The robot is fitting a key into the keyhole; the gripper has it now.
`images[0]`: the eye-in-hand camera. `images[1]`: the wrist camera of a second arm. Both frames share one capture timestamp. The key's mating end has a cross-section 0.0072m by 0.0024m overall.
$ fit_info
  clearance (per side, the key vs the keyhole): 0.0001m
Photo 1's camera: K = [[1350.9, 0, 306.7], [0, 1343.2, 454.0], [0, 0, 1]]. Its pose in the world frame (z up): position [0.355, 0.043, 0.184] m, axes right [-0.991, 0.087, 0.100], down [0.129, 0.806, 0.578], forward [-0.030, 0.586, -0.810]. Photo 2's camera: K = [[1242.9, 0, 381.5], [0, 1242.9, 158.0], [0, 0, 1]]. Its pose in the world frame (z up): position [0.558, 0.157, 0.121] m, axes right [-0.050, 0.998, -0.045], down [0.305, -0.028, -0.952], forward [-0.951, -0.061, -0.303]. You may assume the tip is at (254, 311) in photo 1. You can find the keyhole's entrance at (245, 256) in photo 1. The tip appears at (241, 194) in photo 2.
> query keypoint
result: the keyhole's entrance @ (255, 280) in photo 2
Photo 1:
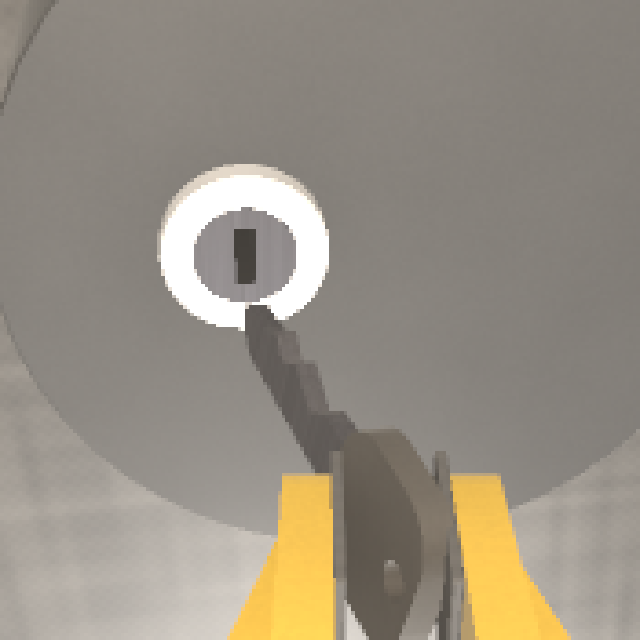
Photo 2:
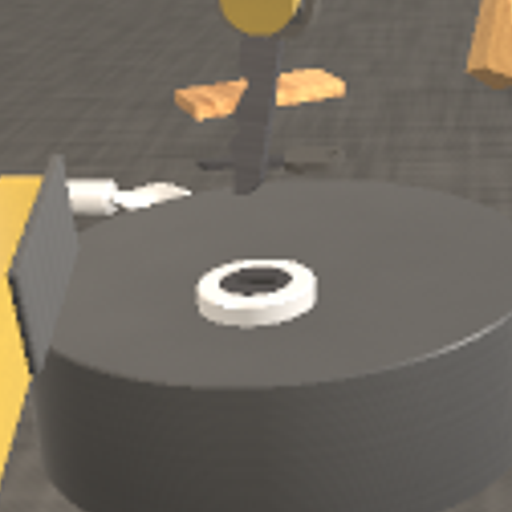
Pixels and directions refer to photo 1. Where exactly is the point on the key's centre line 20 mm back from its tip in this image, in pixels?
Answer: (319, 424)
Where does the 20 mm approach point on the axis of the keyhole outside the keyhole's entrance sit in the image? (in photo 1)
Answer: (256, 338)
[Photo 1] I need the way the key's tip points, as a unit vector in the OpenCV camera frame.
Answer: [-0.36, -0.66, 0.66]
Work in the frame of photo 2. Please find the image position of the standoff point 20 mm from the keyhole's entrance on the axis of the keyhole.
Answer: (246, 175)
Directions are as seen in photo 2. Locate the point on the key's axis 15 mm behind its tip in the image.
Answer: (252, 110)
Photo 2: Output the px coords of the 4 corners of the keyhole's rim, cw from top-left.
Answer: (237, 277), (277, 278), (274, 284), (233, 283)
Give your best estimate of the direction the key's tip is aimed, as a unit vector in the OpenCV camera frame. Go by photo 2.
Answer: [-0.14, 0.99, 0.06]
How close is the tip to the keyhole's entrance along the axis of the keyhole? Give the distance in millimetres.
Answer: 16 mm
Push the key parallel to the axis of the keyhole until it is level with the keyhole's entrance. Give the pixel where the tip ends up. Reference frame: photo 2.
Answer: (248, 280)
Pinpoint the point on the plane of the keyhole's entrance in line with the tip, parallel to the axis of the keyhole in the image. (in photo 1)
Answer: (245, 246)
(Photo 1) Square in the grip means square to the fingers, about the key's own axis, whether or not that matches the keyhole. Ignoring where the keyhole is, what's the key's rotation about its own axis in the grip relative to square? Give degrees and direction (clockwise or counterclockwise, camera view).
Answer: 12° clockwise
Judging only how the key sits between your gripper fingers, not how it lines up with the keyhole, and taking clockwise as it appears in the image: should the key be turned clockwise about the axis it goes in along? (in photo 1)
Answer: No
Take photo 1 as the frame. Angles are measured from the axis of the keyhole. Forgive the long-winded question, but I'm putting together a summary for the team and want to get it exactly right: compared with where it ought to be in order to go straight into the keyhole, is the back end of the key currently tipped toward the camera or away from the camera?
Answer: Away
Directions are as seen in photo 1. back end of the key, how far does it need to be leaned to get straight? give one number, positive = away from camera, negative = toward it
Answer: -11°
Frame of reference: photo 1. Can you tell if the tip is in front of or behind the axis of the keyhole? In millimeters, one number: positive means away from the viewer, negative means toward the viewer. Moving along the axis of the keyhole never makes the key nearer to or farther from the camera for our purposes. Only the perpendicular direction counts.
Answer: -1
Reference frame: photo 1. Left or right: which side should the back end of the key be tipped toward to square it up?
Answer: Left
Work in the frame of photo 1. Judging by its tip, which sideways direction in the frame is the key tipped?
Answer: Left
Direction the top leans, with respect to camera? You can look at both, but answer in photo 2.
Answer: Away from the camera.
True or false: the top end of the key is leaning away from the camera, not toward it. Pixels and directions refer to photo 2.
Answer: True
